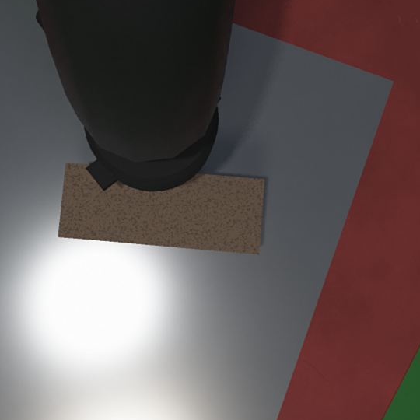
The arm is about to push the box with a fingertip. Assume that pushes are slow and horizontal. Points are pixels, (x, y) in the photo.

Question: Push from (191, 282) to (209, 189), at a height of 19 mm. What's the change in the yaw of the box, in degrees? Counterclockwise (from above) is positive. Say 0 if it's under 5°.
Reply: 37
